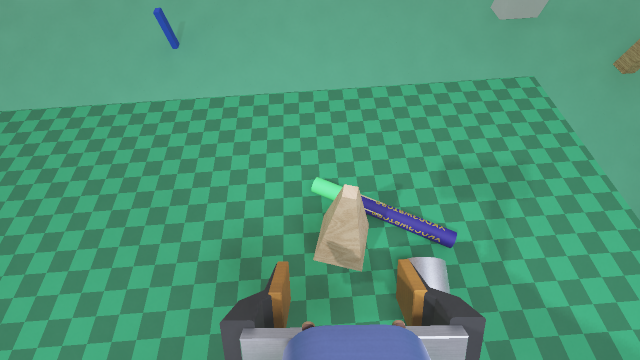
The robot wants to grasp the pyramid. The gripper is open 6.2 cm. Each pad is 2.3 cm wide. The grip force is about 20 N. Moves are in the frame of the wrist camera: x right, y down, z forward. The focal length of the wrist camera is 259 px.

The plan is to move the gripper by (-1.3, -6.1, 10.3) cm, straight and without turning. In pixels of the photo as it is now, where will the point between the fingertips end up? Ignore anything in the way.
(320, 177)

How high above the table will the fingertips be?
2.5 cm

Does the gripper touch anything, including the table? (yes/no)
yes

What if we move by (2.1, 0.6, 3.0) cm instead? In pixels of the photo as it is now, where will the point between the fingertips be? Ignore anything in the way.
(369, 272)

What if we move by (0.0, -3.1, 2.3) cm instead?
(340, 220)

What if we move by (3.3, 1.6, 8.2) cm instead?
(371, 262)

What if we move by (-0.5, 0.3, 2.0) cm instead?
(332, 272)

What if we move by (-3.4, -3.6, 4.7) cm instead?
(292, 209)

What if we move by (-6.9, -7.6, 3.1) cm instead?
(240, 154)

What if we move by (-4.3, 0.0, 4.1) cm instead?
(279, 258)

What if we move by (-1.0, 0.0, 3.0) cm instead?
(325, 263)
